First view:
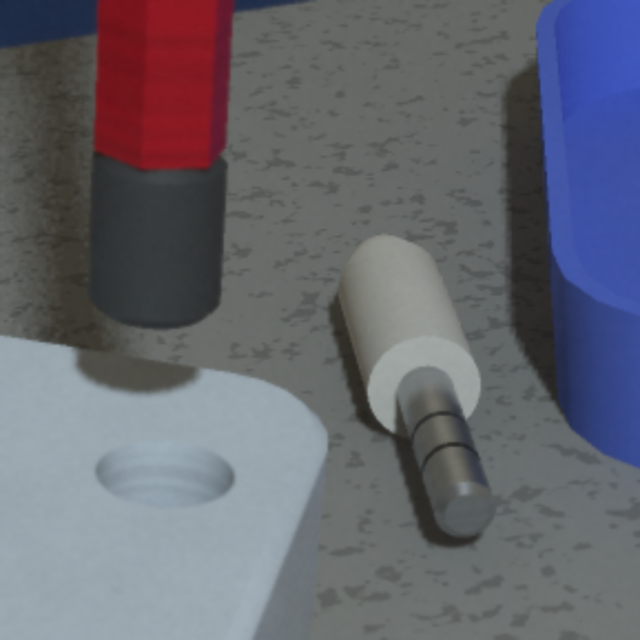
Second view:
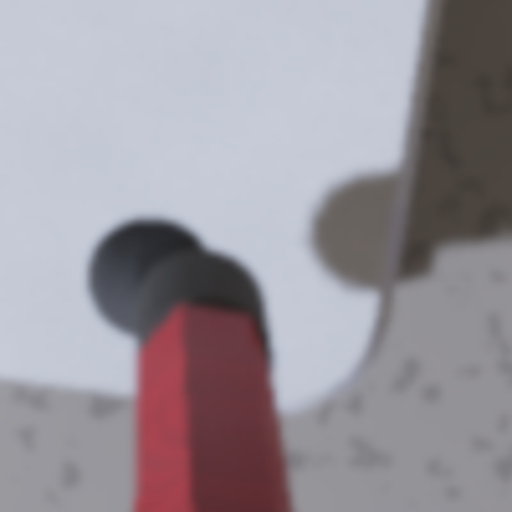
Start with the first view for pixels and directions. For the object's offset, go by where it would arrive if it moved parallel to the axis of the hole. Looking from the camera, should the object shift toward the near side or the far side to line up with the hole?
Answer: Near side
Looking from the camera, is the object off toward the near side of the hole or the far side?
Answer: Far side
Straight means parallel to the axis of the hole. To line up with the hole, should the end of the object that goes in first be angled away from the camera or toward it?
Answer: away
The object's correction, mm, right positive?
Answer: 1.6 mm
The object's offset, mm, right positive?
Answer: -1.6 mm
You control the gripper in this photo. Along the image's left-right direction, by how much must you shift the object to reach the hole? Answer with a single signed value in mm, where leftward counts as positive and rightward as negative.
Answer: -1.6 mm
